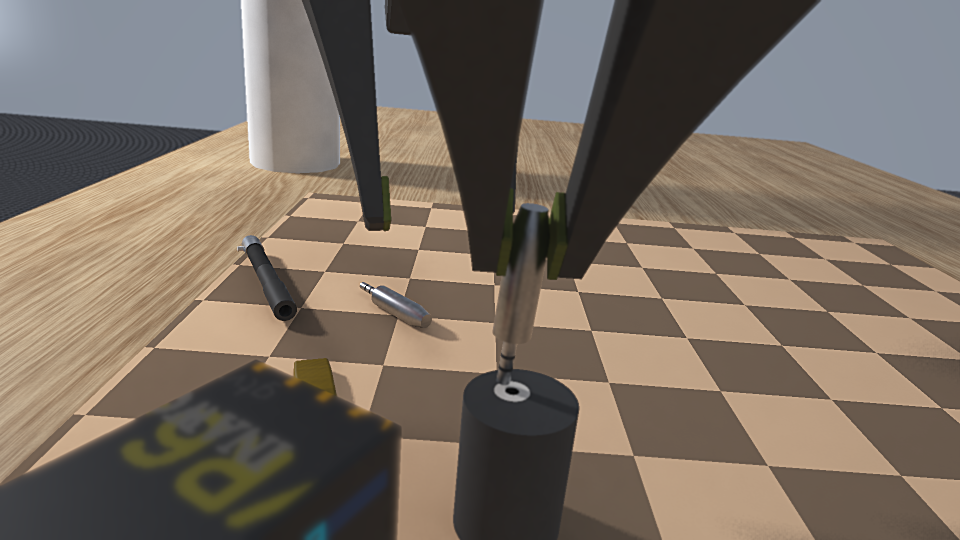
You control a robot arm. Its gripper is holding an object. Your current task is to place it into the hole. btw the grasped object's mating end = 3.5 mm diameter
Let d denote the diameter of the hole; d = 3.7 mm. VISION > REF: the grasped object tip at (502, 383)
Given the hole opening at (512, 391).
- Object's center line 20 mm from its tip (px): (515, 312)
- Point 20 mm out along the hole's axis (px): (520, 319)
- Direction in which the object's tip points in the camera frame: [-0.14, 0.92, 0.37]
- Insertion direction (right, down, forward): [-0.08, 0.93, 0.37]
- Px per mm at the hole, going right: 4.0
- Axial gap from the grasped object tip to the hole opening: 0.9 mm
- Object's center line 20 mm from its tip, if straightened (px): (510, 311)
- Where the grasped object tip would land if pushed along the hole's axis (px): (502, 386)
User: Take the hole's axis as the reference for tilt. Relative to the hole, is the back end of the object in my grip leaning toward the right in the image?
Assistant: Yes
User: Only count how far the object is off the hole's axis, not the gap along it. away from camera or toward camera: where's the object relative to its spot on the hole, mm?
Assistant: away from camera, 1.8 mm
